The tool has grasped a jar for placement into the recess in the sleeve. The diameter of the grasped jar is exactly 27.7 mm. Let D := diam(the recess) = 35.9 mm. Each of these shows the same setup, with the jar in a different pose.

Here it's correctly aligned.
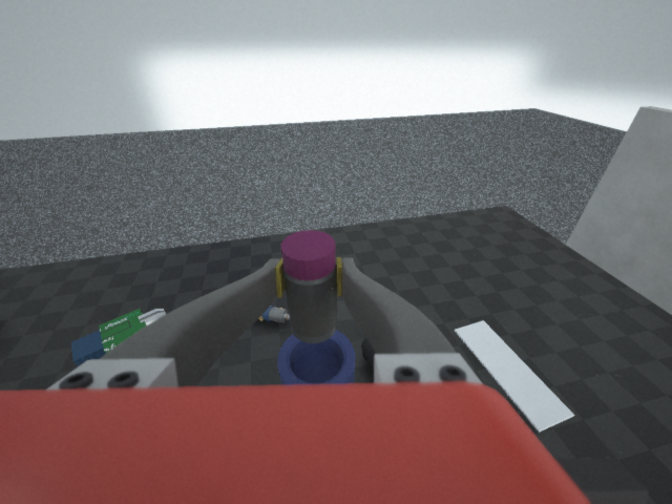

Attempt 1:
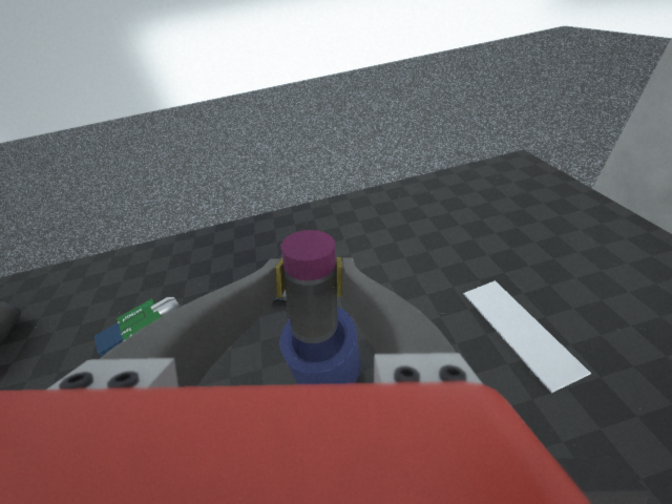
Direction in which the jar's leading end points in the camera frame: [0.01, 0.81, 0.59]

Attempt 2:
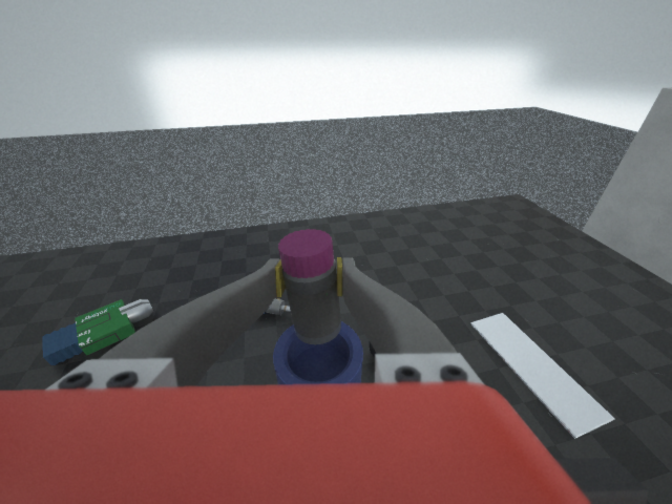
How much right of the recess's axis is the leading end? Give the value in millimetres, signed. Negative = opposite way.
+0.9
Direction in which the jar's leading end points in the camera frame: [0.08, 0.84, 0.54]

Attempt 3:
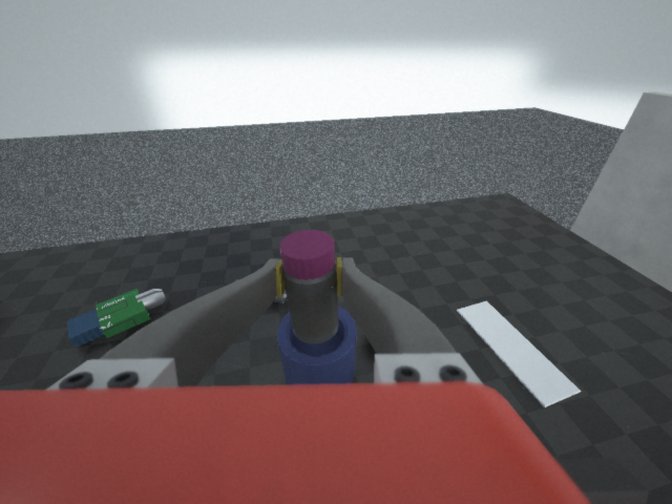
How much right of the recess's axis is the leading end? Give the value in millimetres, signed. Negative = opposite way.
-0.6
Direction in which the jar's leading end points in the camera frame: [0.03, 0.82, 0.57]
